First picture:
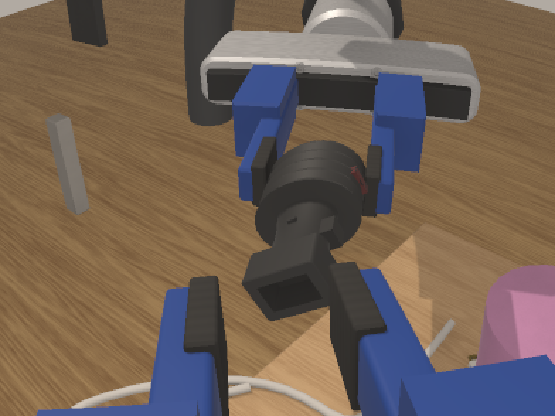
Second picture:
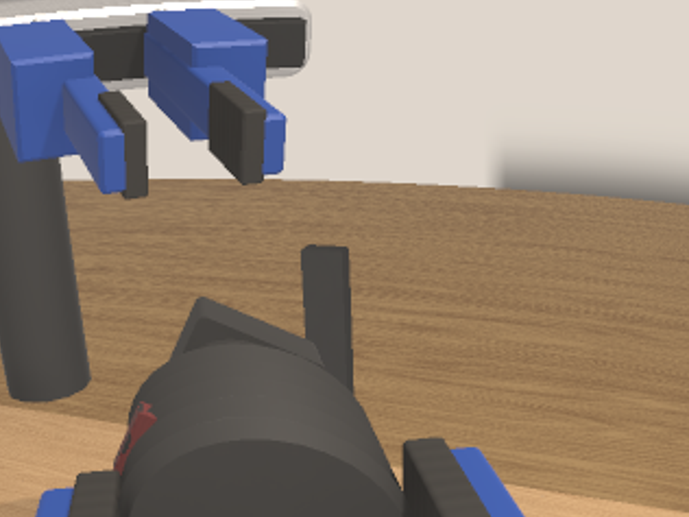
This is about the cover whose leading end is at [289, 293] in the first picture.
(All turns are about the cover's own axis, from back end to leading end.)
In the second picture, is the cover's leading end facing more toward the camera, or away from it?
Away
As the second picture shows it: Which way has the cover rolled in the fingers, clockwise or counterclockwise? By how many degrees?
Clockwise, 29°
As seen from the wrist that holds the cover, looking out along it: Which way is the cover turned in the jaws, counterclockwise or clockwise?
Clockwise
